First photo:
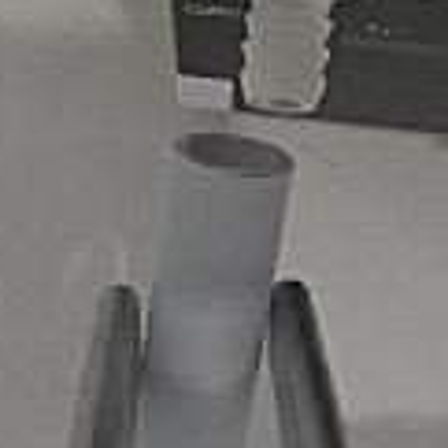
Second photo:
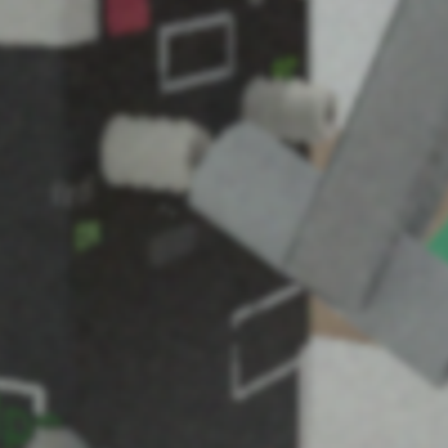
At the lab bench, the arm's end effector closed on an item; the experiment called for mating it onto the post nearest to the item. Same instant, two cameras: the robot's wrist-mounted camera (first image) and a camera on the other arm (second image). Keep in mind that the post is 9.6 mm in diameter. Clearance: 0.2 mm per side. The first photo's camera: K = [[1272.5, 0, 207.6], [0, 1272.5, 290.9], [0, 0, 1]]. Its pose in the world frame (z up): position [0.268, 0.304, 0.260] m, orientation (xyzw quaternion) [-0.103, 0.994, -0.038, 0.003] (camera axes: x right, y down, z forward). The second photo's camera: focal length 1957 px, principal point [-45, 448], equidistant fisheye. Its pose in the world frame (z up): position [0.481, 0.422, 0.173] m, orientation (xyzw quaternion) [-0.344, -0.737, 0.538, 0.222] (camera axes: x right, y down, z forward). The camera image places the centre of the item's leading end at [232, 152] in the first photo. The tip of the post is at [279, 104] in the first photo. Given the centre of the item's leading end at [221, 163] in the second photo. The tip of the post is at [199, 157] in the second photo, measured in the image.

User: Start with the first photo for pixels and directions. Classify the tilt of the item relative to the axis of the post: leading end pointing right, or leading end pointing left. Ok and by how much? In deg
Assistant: 3° right
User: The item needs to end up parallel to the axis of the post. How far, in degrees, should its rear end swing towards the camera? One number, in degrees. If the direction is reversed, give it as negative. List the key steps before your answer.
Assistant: If it were straight, the item would be seen about 79° from end-on
It's seen about 108° from end-on
Its rear end leans 108 - 79 = 29° farther from the camera, so its leading end points closer to the camera
So: 29
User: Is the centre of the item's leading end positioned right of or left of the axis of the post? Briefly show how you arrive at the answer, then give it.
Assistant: Leading end at [232, 152], post at [279, 104]
Gap along the axis ≈ 5.9 mm
Pushed straight on, it lands at [238, 99]
Its miss has a component of 41.6 px left
Scale that way ≈ 9.26 px/mm
Offset = 41.6 / 9.26 = 4.5 mm
So: left
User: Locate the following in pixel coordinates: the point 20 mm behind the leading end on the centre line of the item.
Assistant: [207, 318]
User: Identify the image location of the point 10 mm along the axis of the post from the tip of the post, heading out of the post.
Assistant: [269, 195]
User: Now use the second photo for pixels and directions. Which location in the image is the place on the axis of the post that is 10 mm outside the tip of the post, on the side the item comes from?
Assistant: [265, 163]
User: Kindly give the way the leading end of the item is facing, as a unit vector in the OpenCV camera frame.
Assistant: [-0.71, -0.60, 0.37]
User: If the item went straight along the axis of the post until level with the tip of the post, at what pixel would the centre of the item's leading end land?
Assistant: [183, 159]
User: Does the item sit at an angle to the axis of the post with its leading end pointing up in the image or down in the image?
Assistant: up
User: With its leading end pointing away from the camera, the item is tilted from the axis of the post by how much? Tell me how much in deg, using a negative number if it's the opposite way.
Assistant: -4
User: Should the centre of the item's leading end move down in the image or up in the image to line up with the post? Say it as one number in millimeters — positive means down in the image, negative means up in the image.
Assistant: -0.5
